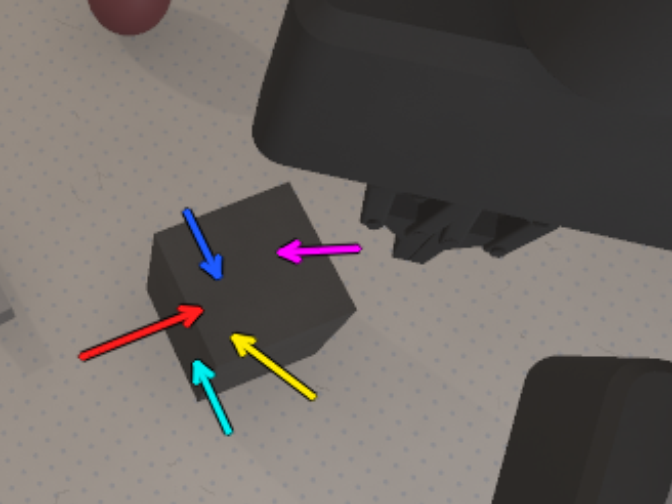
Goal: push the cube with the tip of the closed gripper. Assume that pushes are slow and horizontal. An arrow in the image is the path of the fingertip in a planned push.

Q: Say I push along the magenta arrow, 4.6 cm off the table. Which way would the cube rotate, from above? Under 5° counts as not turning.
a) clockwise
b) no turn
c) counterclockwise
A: c
